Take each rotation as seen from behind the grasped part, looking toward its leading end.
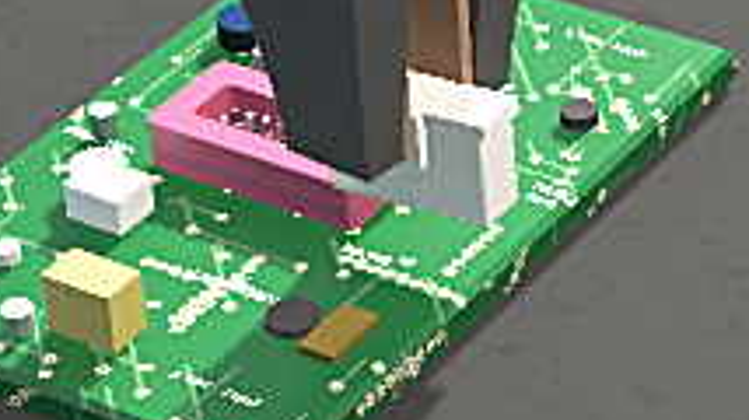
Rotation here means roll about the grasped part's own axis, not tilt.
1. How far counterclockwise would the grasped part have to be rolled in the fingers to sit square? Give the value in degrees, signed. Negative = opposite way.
-7
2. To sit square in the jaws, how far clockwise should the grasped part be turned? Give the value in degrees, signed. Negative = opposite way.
7
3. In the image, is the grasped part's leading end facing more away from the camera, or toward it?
Away
